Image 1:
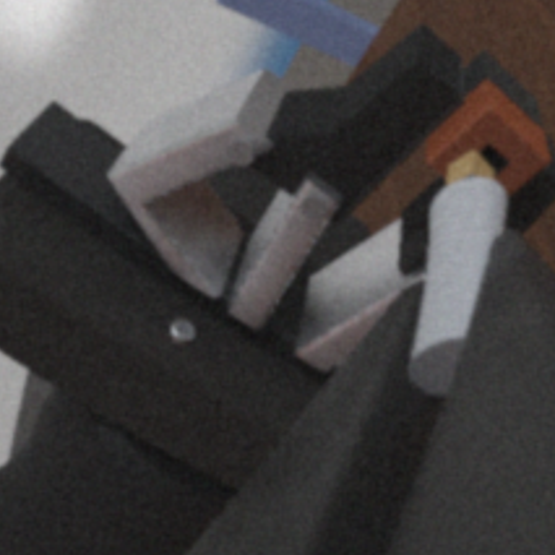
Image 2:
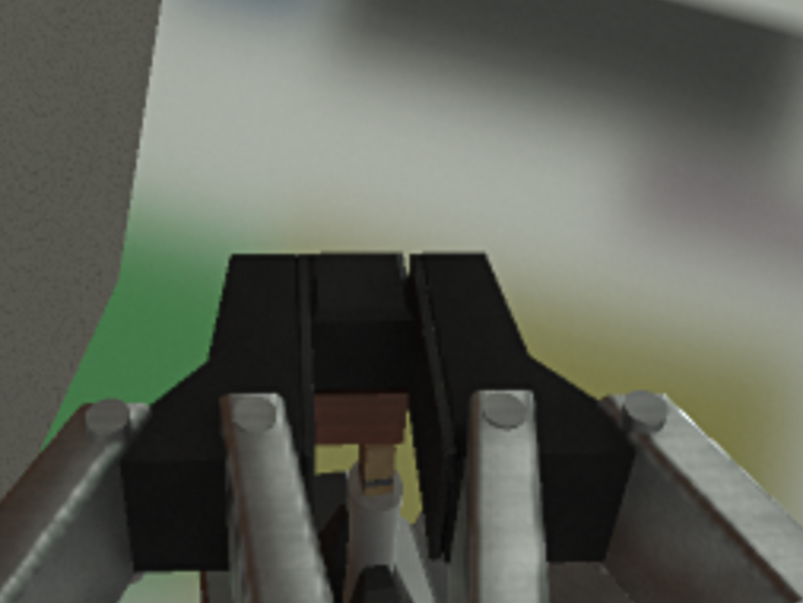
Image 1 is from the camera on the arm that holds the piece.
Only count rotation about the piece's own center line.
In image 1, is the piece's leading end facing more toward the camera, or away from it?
away
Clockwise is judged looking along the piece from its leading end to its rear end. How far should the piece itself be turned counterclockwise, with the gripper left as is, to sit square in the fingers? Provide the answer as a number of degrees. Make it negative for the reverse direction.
0
